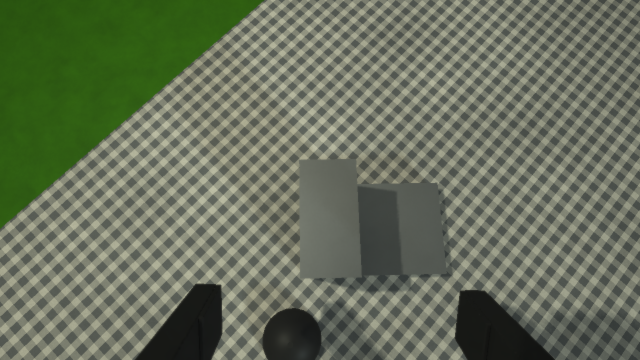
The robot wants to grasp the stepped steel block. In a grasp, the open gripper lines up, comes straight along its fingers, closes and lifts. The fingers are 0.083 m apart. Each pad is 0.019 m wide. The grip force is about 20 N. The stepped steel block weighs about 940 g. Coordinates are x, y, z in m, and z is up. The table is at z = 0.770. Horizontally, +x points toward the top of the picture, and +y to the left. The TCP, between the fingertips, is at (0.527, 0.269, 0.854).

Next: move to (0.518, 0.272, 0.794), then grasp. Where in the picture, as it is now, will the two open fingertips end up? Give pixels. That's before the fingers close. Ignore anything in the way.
(243, 316) and (407, 319)

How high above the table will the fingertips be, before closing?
0.024 m

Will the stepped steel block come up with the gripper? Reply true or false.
false

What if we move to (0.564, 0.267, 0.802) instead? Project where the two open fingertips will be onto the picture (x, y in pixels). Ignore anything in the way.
(255, 222) and (415, 226)

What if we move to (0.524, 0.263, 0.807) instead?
(257, 304) and (430, 308)

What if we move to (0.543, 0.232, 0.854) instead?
(325, 261) and (550, 266)

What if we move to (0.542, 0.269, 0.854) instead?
(225, 264) and (452, 269)
